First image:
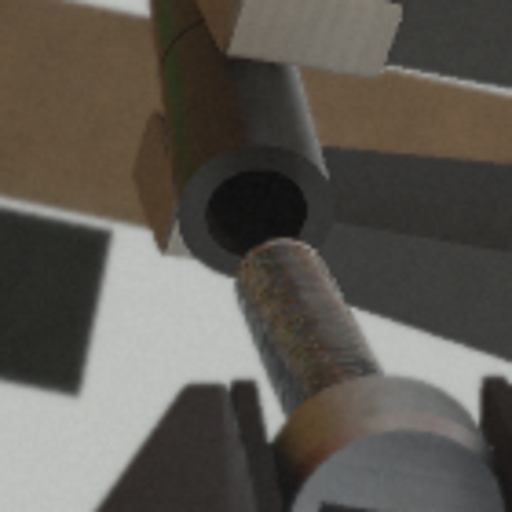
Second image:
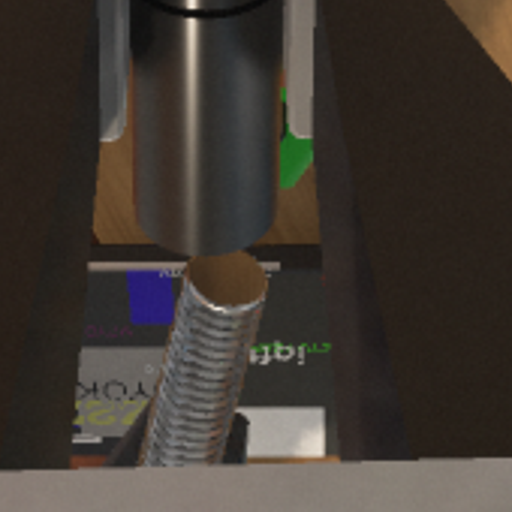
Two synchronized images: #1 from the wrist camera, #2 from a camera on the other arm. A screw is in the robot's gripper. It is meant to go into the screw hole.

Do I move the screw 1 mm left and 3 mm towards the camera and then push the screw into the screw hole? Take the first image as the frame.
Not yet. Swing the screw's tail end 5° left and 9° away from the camera, pivoting on its tip. Then make that move, and guide it straight in.
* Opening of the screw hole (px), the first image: (256, 214)
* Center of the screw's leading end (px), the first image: (280, 281)
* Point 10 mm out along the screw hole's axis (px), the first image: (269, 277)
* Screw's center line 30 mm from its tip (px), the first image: (359, 448)
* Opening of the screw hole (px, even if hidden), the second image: (206, 202)
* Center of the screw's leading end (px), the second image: (227, 275)
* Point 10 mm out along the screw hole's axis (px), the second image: (206, 285)
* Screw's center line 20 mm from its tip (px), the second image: (186, 432)
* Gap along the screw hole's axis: 7 mm
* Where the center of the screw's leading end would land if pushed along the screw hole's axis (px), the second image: (227, 216)
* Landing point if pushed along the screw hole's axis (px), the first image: (271, 237)
